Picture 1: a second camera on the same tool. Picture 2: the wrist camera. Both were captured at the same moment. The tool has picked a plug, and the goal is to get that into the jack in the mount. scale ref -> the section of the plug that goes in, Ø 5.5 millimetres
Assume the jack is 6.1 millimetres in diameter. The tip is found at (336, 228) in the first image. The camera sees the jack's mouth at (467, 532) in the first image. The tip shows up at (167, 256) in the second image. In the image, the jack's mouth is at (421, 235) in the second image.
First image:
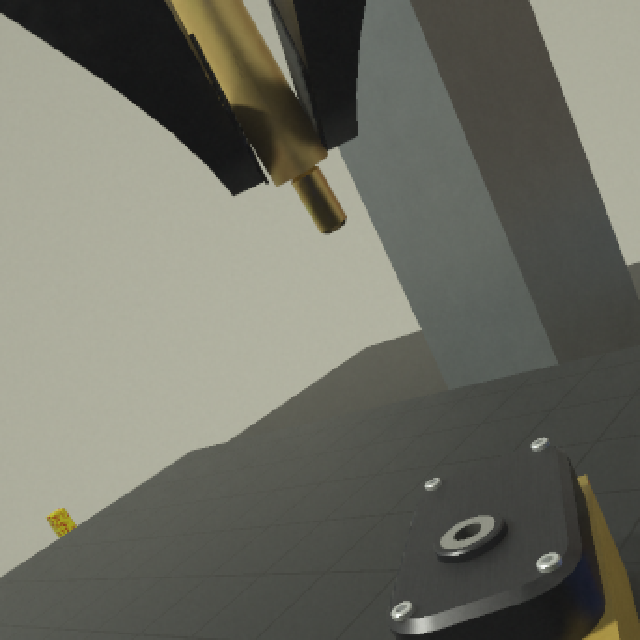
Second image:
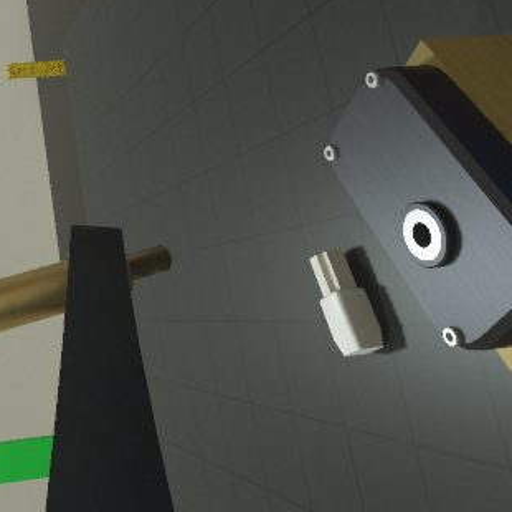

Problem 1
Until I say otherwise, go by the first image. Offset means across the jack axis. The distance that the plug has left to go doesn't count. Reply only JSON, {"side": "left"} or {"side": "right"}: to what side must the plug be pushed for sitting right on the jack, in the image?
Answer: {"side": "left"}
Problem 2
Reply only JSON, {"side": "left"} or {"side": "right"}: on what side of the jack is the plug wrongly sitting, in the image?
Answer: {"side": "right"}
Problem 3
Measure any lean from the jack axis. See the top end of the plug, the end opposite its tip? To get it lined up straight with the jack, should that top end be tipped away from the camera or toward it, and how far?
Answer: Away from the camera, 8.4 degrees.
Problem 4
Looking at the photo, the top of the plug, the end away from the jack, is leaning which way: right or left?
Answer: left
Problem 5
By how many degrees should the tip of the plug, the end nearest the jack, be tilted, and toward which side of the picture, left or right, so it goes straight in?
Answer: 5.1° to the left
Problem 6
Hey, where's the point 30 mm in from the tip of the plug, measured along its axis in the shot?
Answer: (238, 60)
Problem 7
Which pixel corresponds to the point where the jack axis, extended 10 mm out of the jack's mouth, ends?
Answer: (447, 489)
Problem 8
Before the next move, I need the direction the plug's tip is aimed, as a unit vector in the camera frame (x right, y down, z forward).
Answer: [0.48, 0.77, 0.42]
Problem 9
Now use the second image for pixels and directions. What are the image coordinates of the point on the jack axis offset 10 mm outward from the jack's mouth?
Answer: (382, 239)
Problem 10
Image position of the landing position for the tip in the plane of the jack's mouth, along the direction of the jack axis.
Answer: (427, 230)
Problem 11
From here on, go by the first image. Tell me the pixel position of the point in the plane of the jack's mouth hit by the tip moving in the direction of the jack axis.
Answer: (478, 529)
